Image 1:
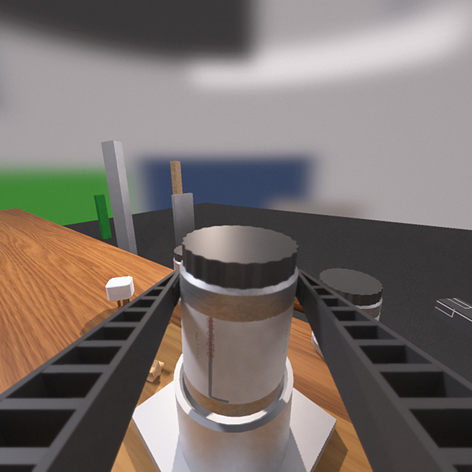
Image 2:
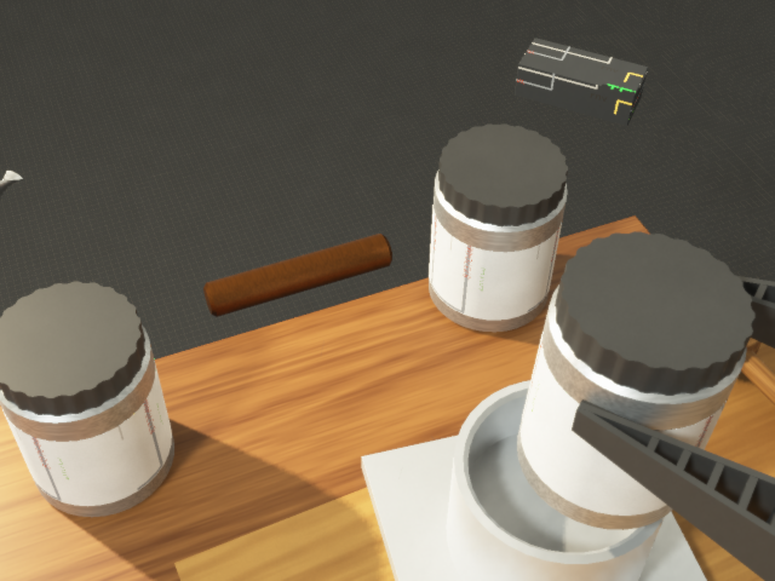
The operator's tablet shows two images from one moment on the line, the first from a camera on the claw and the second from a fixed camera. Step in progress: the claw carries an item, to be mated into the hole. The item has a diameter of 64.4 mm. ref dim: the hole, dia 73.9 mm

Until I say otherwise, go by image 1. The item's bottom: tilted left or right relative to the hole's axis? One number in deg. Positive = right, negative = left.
-2.9
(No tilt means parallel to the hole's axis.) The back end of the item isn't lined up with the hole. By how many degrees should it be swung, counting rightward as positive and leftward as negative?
-2.9°
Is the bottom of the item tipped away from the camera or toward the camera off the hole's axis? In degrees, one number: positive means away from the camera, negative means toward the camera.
1.2
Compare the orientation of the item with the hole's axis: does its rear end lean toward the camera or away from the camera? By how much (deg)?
toward, 1.2°
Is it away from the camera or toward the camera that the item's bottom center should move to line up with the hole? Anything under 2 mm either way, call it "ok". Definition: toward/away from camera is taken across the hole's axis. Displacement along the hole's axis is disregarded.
away
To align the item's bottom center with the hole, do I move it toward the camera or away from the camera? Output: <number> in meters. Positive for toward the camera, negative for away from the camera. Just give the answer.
-0.0135
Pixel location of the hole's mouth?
(233, 367)
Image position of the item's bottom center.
(233, 366)
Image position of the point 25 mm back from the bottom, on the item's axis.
(235, 335)
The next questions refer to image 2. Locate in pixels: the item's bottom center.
(601, 458)
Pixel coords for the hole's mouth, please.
(562, 464)
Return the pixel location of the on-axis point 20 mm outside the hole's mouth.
(569, 435)
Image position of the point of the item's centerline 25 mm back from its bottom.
(615, 417)
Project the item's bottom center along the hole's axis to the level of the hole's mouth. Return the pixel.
(594, 479)
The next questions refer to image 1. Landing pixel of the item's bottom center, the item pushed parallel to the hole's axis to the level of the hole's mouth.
(233, 384)
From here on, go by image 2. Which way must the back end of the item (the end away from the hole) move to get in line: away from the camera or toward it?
Toward it
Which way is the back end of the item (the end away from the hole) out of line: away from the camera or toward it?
Away from the camera
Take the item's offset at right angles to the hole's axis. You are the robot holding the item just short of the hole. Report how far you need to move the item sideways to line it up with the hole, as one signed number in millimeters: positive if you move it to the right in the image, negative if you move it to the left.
-13.3 mm
